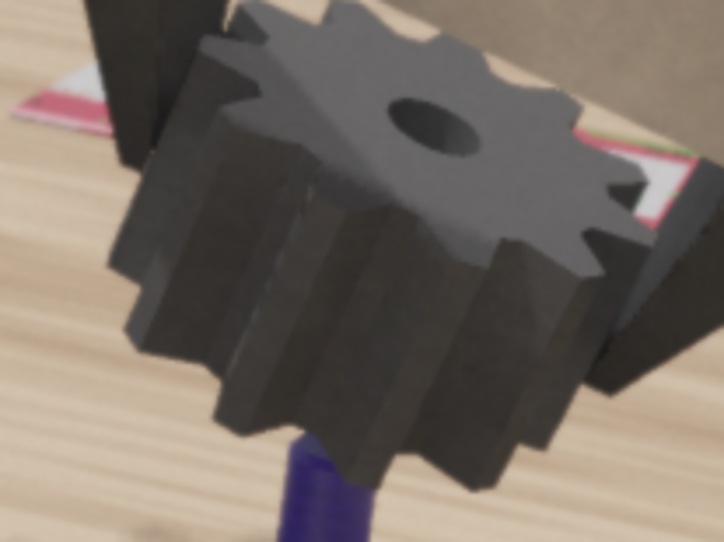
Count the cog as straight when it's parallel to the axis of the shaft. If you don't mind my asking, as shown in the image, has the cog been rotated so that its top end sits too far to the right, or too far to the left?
Its top end sits 15.0° too far to the right.

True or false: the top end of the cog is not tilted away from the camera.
True

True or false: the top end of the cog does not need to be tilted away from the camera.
False

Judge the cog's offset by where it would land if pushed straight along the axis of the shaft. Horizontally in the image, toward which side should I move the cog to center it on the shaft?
The right.
